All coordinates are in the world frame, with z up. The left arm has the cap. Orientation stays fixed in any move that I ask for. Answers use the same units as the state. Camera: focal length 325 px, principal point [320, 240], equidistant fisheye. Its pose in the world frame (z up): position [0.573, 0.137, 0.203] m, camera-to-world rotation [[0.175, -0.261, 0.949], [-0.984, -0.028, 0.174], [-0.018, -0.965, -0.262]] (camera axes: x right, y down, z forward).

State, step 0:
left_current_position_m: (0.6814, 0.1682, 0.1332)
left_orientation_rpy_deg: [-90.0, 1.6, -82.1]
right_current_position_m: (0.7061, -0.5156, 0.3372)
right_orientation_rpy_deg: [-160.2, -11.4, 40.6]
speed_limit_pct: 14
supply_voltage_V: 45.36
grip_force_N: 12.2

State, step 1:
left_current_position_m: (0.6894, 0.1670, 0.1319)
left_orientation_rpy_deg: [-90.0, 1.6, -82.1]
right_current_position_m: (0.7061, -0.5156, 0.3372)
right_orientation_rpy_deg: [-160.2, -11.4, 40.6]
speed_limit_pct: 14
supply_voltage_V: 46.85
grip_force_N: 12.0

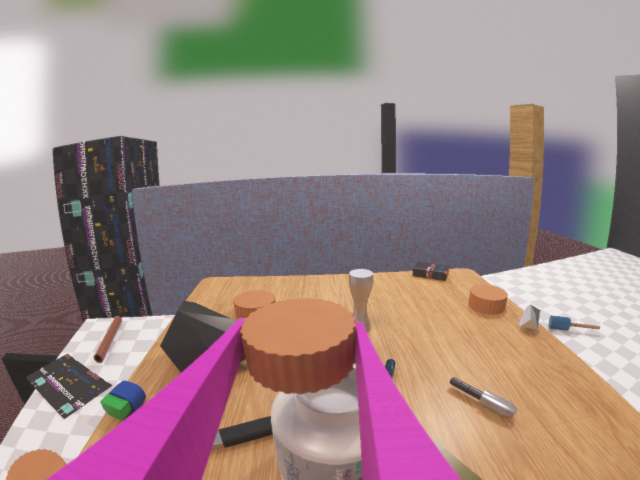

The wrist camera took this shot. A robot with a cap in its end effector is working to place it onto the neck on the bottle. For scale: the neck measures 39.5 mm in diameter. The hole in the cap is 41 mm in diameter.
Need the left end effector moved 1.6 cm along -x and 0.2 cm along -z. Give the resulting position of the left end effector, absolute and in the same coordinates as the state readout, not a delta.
(0.6734, 0.1670, 0.1299)
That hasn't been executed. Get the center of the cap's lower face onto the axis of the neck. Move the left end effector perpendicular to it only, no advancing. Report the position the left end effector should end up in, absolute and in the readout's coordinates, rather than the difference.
(0.6983, 0.1532, 0.1319)
